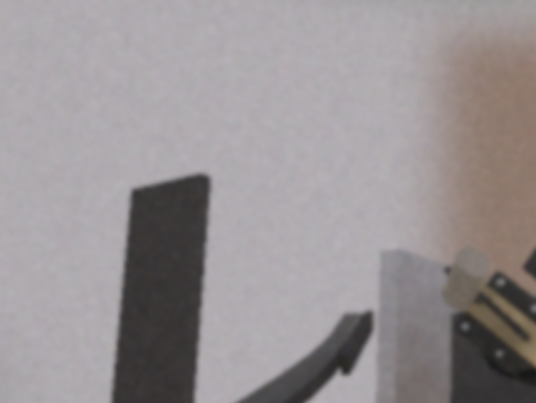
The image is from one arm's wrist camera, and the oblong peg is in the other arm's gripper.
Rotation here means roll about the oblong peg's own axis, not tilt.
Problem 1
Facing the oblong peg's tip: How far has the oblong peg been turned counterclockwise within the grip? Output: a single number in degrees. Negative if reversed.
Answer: 8.8

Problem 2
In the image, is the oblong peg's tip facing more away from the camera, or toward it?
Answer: toward

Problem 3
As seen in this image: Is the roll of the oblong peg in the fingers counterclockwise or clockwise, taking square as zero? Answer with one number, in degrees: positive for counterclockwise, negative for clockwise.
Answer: 8.8
